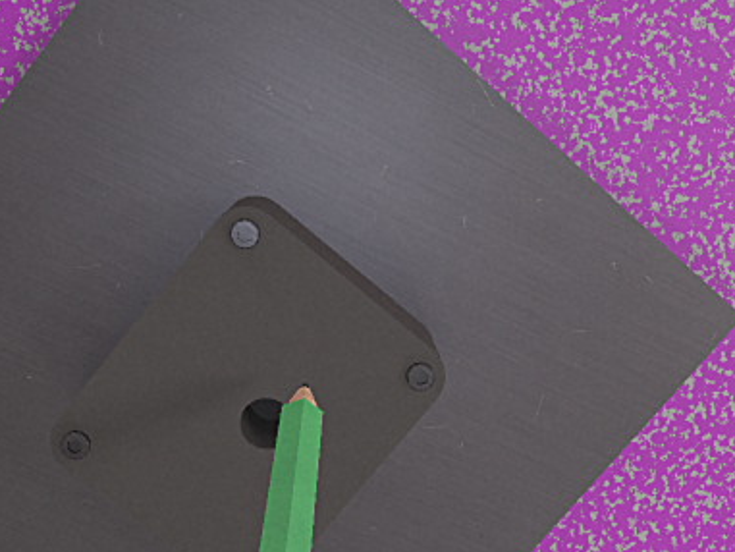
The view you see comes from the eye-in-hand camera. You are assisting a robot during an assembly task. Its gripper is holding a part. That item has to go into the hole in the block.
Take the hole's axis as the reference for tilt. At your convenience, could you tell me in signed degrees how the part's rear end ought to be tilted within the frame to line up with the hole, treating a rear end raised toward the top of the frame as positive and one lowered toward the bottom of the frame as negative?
+11.3°

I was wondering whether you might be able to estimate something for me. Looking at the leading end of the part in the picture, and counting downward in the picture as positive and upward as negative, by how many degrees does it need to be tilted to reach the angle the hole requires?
+11.3°

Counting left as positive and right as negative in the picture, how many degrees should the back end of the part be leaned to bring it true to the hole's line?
-1.8°

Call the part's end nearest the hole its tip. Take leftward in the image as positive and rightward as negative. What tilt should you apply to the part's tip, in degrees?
1.8°

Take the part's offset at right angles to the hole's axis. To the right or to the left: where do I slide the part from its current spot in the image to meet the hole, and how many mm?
To the left, 8.1 mm

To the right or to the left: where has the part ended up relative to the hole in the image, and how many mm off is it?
To the right, 8.1 mm

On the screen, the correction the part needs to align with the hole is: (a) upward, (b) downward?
(b) downward

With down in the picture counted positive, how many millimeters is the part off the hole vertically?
-10.0 mm

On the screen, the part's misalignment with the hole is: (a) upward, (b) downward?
(a) upward
